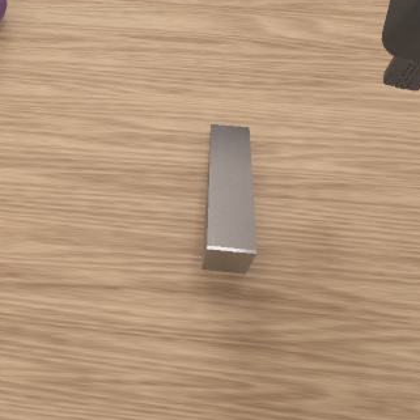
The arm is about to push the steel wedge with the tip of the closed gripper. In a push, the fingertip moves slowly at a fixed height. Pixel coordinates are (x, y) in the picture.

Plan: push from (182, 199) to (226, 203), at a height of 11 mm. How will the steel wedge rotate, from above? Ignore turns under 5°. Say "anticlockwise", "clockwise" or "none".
clockwise
